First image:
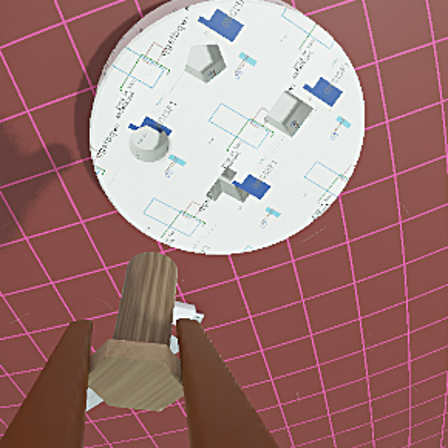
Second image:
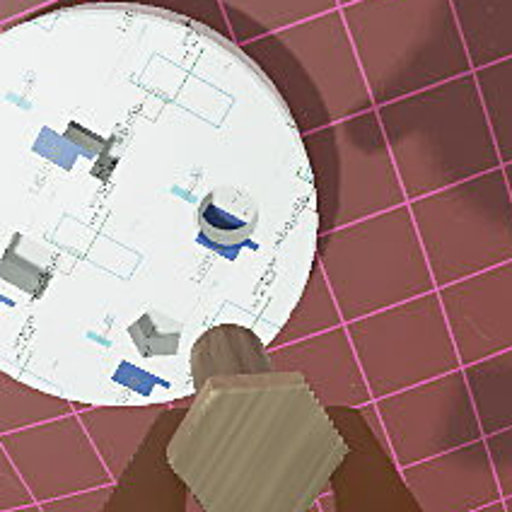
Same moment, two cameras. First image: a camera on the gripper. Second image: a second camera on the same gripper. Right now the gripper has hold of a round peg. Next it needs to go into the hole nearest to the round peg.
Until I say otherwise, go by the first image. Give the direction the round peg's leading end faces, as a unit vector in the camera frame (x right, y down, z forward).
[0.12, -0.52, 0.85]
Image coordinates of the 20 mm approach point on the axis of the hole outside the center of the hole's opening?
(150, 166)
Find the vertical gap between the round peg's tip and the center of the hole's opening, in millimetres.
85.0 mm
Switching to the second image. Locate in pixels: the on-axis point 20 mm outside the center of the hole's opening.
(227, 241)
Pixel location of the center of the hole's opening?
(227, 217)
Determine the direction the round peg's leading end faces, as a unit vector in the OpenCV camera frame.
[-0.16, -0.09, 0.98]
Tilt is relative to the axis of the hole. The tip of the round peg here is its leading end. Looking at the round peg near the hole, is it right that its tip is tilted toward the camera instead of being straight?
No
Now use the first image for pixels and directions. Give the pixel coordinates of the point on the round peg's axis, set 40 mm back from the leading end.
(136, 374)
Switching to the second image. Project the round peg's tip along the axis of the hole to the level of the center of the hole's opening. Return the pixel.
(227, 217)
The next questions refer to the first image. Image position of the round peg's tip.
(153, 265)
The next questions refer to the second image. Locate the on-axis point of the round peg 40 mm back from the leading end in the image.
(256, 447)
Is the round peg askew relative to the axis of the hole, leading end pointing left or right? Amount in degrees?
Left, 7°
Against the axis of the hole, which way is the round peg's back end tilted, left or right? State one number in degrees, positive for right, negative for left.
7
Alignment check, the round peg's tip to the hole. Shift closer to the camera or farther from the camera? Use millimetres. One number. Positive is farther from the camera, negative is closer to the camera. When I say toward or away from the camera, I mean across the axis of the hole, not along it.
0.0
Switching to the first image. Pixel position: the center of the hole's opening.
(149, 145)
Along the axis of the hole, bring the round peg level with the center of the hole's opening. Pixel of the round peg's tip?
(149, 145)
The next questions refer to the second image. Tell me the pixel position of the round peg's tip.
(226, 356)
